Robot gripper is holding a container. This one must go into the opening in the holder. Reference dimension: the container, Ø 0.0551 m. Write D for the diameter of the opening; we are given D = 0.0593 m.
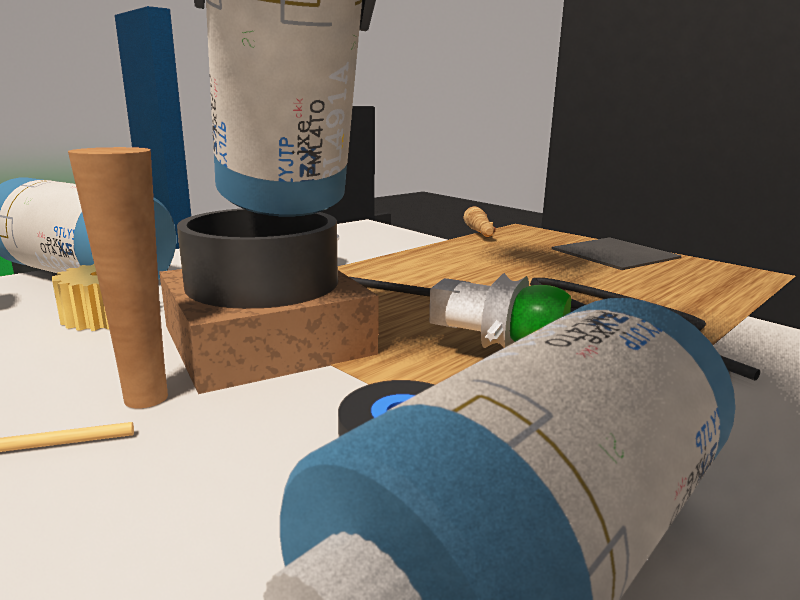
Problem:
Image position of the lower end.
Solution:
(281, 188)

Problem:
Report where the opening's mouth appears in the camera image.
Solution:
(259, 221)

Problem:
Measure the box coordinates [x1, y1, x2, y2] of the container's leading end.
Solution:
[220, 164, 339, 216]

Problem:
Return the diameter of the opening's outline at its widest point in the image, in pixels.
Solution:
142 px

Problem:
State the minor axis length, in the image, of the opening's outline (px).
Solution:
28 px

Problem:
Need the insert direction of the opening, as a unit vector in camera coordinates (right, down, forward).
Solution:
[-0.02, 0.94, 0.33]

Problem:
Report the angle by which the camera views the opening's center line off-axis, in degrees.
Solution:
78 deg

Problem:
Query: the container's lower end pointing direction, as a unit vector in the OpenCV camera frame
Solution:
[-0.14, 0.80, 0.58]

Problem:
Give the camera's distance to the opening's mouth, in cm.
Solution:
25.9 cm

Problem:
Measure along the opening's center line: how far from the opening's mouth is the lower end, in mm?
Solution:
13.1 mm

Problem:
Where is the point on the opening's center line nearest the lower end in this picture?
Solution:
(257, 191)

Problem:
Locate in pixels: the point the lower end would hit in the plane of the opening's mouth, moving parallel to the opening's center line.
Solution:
(282, 218)

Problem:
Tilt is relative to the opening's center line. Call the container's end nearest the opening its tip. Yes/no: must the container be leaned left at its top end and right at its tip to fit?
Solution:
yes

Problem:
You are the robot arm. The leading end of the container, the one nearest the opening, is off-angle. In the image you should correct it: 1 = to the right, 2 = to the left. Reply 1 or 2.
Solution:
1

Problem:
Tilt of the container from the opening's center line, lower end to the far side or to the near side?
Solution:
far side
